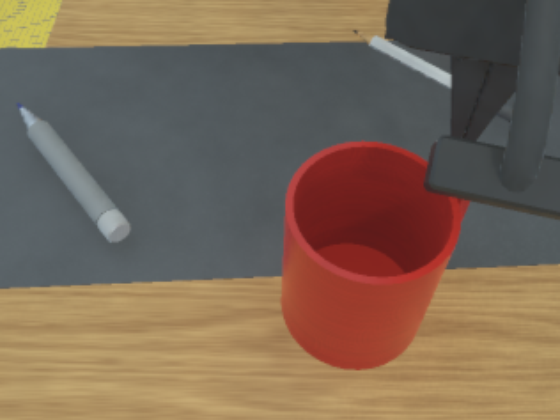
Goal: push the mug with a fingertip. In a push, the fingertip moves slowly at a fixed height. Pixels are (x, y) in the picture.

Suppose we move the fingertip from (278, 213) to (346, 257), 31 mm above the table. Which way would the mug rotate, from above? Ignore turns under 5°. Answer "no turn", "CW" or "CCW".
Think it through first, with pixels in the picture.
In the picture, it goes mostly right.
The center of mass is at (368, 260). Projected to the push's height, it's at (366, 269).
The push's line passes through the center of mass.
Pushing right, through the center of mass, slides it with almost no turn.
Answer: no turn
